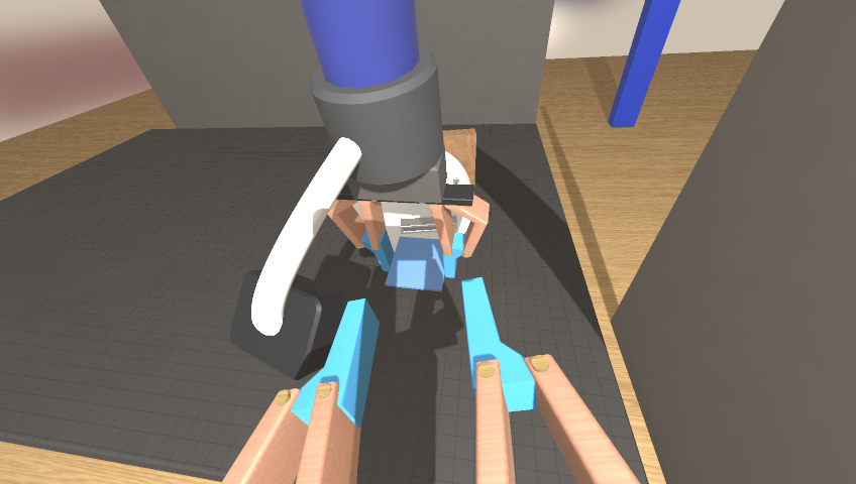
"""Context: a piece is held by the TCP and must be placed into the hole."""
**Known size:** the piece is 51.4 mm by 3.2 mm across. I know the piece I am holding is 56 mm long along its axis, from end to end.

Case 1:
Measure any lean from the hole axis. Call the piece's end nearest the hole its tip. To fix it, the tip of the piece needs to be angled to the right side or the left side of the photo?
It needs to be angled to the left side.

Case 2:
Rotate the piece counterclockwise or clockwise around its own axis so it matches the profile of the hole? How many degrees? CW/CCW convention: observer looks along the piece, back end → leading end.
clockwise, 2°

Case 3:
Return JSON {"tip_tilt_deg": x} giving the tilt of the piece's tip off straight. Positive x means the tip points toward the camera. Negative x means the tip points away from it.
{"tip_tilt_deg": 12}

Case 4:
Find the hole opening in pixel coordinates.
(428, 228)

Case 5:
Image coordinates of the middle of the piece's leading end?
(424, 239)

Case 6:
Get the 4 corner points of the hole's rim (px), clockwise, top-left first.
(403, 228), (454, 225), (454, 228), (403, 231)

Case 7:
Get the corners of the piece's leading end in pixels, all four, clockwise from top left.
(399, 236), (450, 240), (450, 242), (400, 238)

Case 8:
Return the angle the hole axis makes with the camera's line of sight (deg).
38°

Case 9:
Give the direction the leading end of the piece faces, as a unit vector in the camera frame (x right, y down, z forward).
[0.18, -0.78, 0.60]

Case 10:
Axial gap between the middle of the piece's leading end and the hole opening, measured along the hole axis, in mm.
16 mm

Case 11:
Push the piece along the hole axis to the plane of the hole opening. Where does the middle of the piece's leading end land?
(424, 229)
